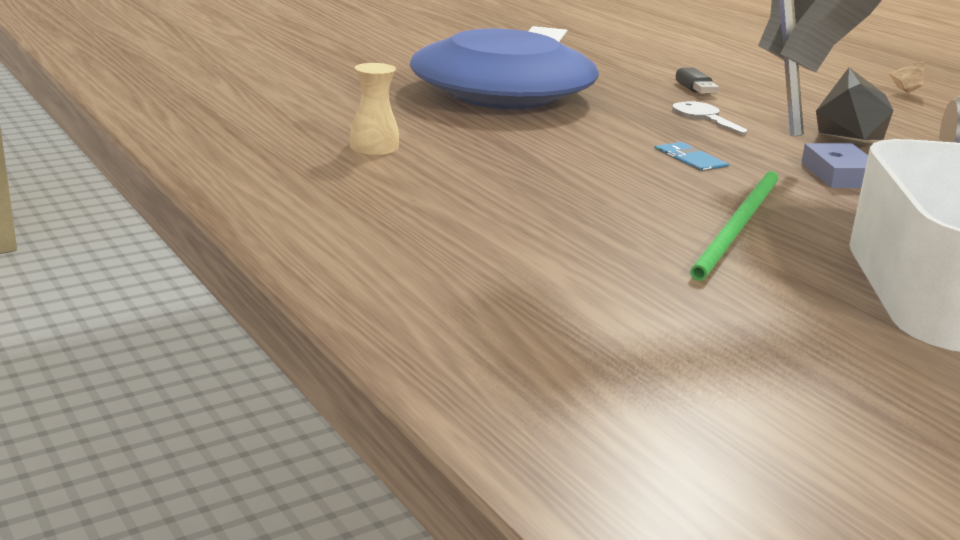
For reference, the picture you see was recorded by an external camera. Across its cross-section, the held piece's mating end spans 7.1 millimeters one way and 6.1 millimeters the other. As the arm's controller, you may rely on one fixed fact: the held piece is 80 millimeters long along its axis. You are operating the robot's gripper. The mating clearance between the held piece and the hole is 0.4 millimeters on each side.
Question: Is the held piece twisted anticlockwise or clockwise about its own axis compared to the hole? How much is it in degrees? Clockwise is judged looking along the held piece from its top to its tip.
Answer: Unclear from this view: somewhere between 11.0 deg anticlockwise and 45.0 deg anticlockwise. I'd look again from closer, or from another side.

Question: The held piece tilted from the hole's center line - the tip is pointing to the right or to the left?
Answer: right

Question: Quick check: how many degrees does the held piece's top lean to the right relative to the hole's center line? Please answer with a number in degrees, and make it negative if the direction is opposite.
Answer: -14.2

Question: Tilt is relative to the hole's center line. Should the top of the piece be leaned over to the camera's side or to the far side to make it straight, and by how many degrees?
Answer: To the camera's side, 7.2 degrees.

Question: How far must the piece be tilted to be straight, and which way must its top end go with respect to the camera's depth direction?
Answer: 7.2 degrees, top end toward the camera

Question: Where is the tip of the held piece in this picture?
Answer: x=797, y=135

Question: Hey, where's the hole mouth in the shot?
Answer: x=835, y=154

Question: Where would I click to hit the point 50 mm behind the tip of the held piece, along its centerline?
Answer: x=789, y=38

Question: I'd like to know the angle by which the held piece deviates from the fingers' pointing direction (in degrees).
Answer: 33.9 deg

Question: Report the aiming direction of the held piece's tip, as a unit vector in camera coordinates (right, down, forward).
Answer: [0.14, 0.96, 0.23]

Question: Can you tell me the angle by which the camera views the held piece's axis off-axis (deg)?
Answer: 81.3 deg

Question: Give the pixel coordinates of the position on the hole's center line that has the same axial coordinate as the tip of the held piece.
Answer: x=838, y=141

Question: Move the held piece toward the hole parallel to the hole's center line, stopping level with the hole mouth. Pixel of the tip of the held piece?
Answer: x=794, y=148

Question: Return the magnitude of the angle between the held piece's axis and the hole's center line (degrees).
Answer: 15.9 deg
